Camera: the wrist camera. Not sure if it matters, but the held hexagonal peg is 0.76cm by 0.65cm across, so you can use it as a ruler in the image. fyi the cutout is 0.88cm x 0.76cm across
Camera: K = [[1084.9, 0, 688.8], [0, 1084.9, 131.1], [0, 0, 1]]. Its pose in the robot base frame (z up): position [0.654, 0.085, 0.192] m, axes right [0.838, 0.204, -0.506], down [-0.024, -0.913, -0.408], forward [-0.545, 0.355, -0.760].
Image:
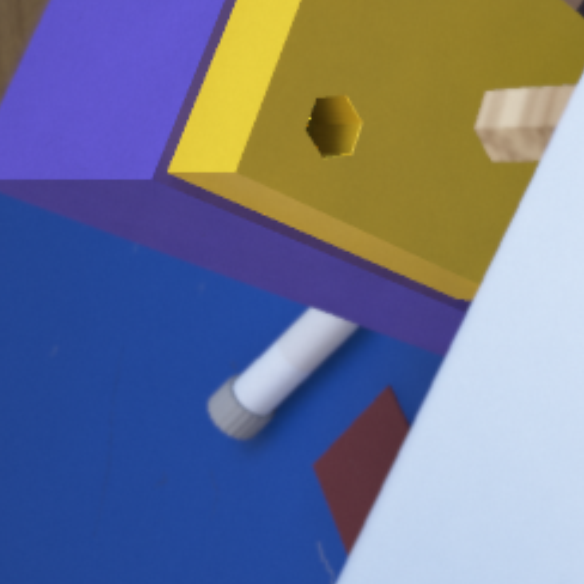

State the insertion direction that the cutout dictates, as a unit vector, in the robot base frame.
[-1.00, 0.00, 0.00]

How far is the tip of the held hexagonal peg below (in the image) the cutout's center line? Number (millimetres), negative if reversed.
0.5

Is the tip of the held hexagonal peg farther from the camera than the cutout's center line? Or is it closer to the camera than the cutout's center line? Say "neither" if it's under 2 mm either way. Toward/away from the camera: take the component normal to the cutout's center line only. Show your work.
Leading end at [502, 124], cutout at [334, 126]
Gap along the axis ≈ 44.0 mm
Pushed straight in, it lands at [221, 134]
Its miss has a component of 113.5 px closer to the camera
Scale that way ≈ 7.01 px/mm
Offset = 113.5 / 7.01 = 16.2 mm
Final answer: closer

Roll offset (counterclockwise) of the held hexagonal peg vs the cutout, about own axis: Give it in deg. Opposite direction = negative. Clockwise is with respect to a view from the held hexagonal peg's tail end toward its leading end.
0

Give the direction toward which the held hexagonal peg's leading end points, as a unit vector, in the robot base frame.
[-1.00, 0.01, -0.01]

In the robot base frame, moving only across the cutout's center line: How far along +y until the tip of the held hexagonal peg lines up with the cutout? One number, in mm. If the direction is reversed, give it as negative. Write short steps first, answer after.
Move down in the image ≈ -0.5 mm, along [0.00, -0.90, -0.44]
Move farther from the camera ≈ 16.2 mm, along [0.00, 0.44, -0.90]
y: -0.5 × -0.9 + 16.2 × 0.44 = 7.6 mm
Final answer: 7.6

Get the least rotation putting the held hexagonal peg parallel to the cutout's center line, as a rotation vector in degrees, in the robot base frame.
[0, 0, 0]
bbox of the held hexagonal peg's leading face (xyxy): [475, 88, 528, 160]
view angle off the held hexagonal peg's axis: 47 degrees
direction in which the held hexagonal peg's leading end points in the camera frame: [-0.83, 0.02, 0.55]
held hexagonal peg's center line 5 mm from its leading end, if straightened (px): [543, 122]
